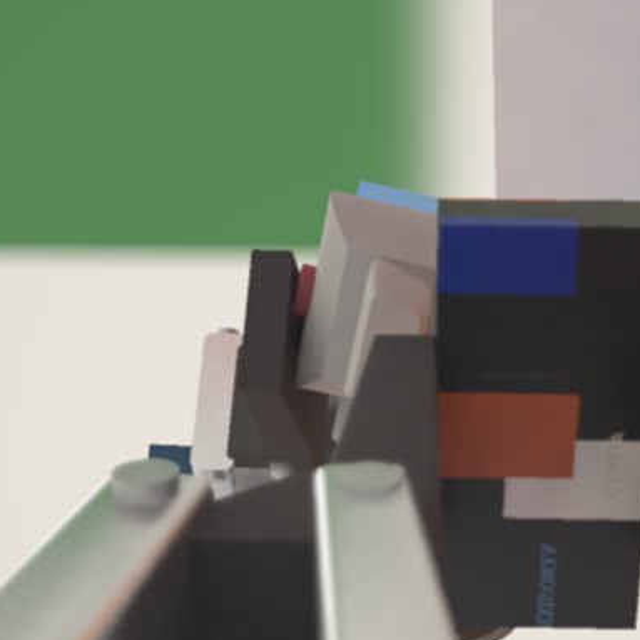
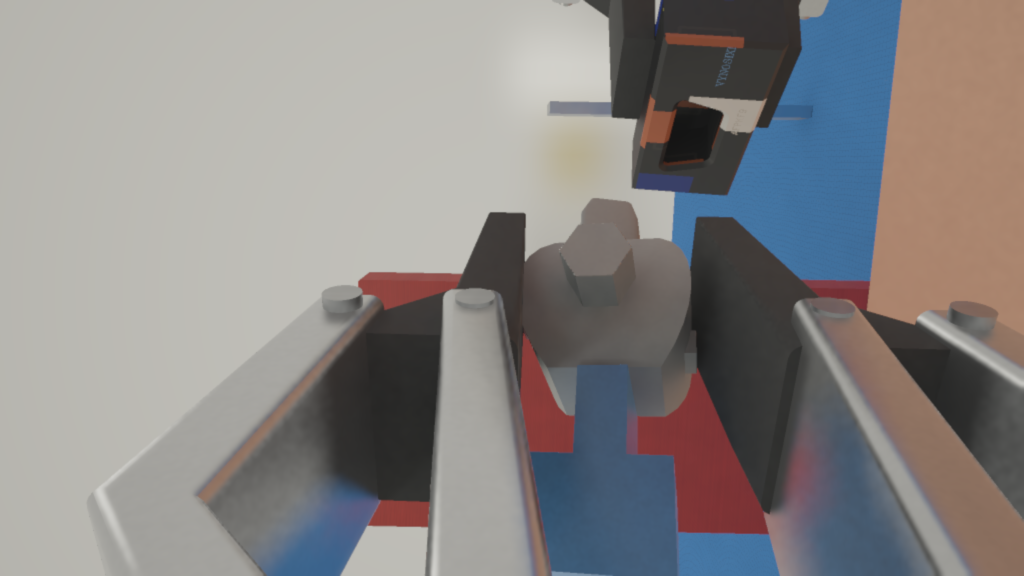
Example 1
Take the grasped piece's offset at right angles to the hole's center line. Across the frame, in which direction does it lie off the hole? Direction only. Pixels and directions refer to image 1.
left
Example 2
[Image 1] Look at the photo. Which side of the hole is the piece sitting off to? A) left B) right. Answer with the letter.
A
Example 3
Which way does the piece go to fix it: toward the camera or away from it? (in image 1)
Toward the camera, 5.8 mm.
